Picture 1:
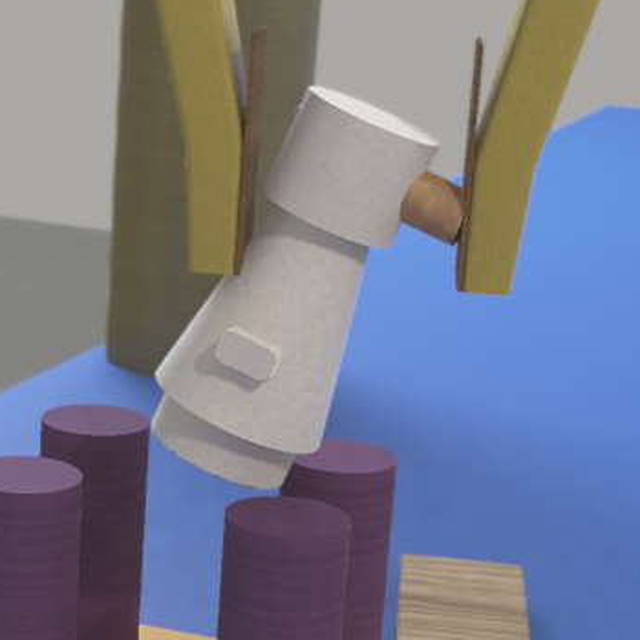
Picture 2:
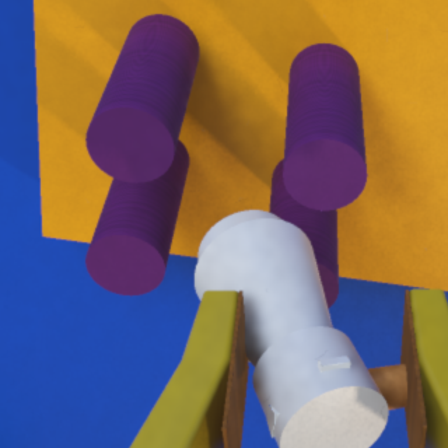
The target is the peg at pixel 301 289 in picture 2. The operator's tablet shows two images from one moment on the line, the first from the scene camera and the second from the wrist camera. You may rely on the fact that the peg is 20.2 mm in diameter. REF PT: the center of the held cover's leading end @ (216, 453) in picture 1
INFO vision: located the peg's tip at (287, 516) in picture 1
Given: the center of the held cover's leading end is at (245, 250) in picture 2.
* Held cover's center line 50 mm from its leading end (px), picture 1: (342, 184)
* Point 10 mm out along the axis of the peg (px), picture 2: (300, 314)
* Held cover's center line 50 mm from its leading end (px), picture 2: (314, 387)
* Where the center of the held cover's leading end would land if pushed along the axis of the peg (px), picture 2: (246, 240)
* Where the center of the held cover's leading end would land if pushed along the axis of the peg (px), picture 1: (215, 477)

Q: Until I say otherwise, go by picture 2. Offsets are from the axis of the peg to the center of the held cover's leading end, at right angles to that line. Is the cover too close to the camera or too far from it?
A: Too close

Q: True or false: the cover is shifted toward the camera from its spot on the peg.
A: True

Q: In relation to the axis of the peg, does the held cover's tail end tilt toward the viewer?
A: Yes

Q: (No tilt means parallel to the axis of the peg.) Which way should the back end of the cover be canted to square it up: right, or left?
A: It should be canted left.

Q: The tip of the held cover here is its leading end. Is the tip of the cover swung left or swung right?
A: It's swung left.
